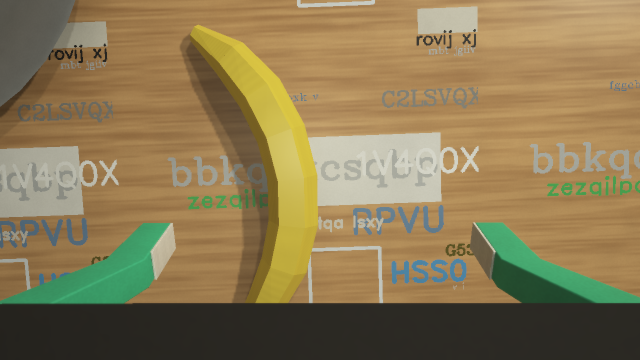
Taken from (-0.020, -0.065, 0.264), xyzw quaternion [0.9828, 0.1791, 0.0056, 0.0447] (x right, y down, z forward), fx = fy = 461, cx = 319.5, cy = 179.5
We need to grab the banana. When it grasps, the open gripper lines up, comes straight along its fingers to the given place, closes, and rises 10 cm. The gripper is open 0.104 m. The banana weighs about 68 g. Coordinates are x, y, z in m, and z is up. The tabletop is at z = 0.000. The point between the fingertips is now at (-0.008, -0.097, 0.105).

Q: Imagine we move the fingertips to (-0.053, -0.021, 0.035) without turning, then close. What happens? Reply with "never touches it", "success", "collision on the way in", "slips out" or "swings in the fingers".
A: never touches it

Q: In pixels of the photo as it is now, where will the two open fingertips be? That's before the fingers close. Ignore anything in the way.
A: (184, 30) and (398, 29)

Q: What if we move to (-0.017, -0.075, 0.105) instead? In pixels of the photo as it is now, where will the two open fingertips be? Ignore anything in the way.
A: (171, 168) and (472, 167)

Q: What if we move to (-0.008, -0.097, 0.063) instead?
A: (204, 215) and (440, 215)
